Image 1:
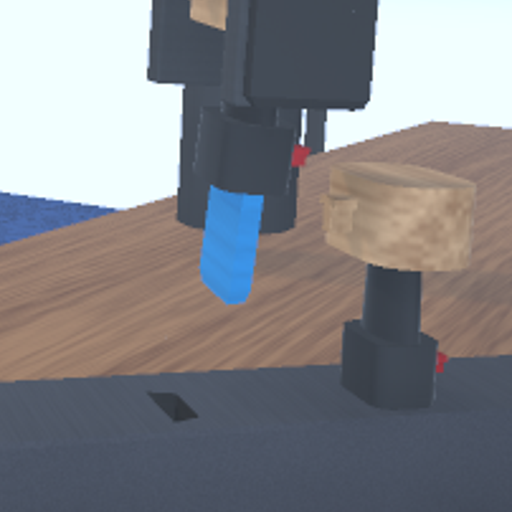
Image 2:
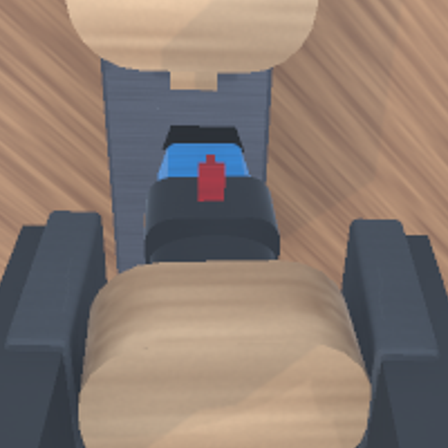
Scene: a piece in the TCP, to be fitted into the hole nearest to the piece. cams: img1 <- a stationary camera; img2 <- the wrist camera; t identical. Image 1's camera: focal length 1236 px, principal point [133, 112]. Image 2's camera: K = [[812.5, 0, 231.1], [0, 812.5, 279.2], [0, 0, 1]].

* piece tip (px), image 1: [224, 293]
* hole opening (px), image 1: [173, 405]
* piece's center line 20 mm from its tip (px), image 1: [237, 197]
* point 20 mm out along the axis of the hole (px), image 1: [178, 309]
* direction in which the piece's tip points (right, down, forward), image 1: [-0.12, 0.98, 0.16]
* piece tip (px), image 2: [203, 153]
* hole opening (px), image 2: [203, 138]
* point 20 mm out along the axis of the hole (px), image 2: [199, 186]
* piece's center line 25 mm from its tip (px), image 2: [209, 221]
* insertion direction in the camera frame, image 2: [0.01, -0.62, 0.79]
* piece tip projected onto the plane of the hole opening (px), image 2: [207, 99]
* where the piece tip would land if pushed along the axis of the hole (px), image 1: [217, 404]
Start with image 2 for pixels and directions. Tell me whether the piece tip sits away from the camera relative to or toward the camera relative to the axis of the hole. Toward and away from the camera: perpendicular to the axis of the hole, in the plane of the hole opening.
toward
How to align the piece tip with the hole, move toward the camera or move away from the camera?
away
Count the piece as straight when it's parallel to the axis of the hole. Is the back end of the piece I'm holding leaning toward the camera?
Yes.
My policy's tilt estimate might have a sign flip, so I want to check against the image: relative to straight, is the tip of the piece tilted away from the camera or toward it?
The tip is tilted away from the camera.
